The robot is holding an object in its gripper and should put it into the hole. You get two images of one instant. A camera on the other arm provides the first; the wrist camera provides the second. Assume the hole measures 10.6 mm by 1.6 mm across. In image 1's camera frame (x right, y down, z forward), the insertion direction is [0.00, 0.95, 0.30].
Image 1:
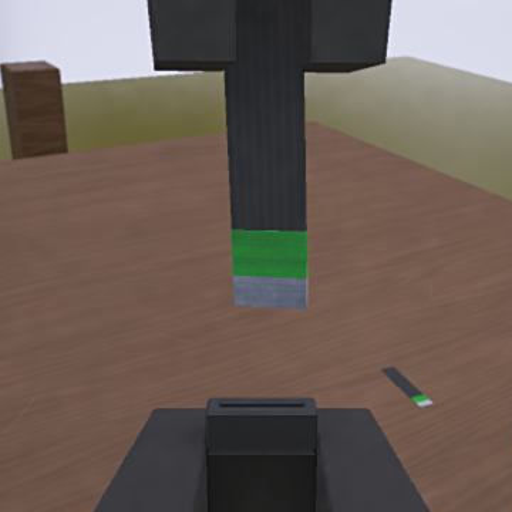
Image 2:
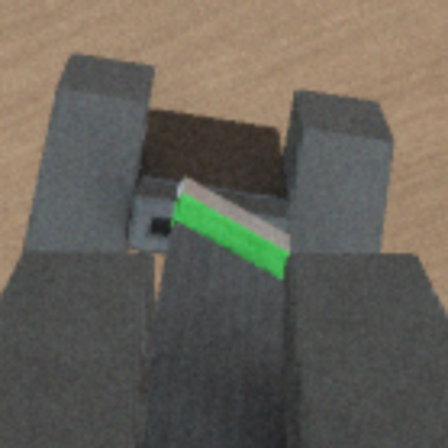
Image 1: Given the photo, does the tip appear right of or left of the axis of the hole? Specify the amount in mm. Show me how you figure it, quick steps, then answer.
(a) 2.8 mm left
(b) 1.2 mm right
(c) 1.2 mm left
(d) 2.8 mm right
Tip at (271, 305), hole at (261, 404)
Gap along the axis ≈ 11.2 mm
Pushed straight in, it lands at (270, 385)
Its miss has a component of 9.0 px right
Scale that way ≈ 7.56 px/mm
Offset = 9.0 / 7.56 = 1.2 mm
Answer: b
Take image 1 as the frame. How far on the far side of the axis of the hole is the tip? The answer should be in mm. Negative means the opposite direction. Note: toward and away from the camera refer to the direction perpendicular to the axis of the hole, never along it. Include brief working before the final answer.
Image 1: tip at (271, 305), hole at (261, 404)
Image 2: tip at (234, 211), hole at (208, 235)
Let g be the gap along the axis, d the offset away from image 1's camera, and s the offset to the right in image 1
s ≈ 1.2 mm
In image 1 it looks 12.9 mm out along the axis: 0.92 g + 0.38 d = 12.9
In image 2 it looks -2.0 mm out along the axis: 0.35 g - 0.93 d + 0.13 s = -2.0
Solving: g = 11.3 mm, d = 6.6 mm
Answer: 6.6
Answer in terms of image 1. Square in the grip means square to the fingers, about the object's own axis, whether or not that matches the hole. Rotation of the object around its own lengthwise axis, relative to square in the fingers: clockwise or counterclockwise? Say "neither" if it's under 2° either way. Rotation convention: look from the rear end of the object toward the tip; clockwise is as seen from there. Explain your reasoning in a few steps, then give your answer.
Across its tip, its midline runs from (236, 303) to (307, 308)
Square in the fingers, that would run from (233, 308) to (308, 303)
So it's rolled about 30° clockwise
Answer: clockwise
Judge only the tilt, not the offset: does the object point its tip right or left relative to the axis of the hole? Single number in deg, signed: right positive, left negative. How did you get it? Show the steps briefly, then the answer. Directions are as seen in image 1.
Tip at (271, 305)
30 mm back along its center line: (263, 62)
If it were straight, that would be at (272, 62)
The difference has a component of 9.0 px left
At about 8.38 px/mm, that's 9.0 / 8.38 = 1.1 mm
Its rear end leans asin(1.1 / 30) = 2° that way, so its tip points right
Answer: 2
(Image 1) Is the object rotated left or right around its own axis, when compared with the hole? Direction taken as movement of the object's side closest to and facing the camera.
left
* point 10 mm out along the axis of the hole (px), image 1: (261, 328)
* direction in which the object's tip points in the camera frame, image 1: [0.04, 0.95, 0.30]
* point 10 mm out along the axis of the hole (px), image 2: (207, 277)
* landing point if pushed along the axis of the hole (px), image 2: (233, 169)
